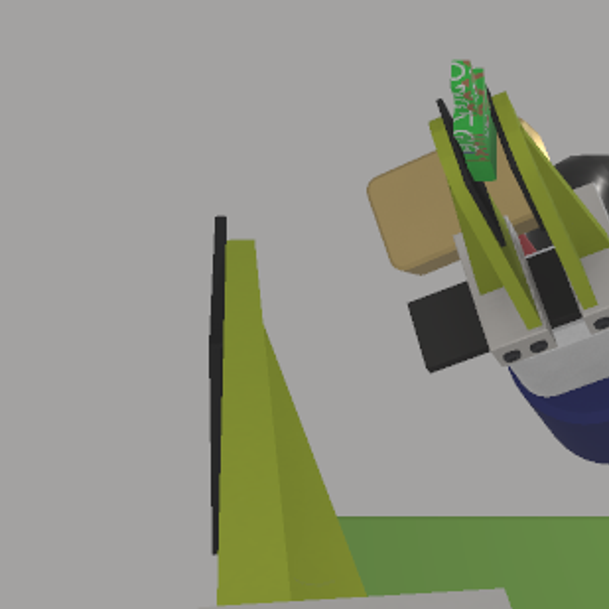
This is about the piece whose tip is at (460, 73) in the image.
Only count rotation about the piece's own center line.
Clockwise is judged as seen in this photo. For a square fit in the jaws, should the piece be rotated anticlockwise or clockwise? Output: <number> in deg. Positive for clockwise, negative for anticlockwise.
-19
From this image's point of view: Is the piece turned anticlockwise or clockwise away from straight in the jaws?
clockwise
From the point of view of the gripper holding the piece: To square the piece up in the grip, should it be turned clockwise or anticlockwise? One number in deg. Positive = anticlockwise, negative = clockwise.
-19
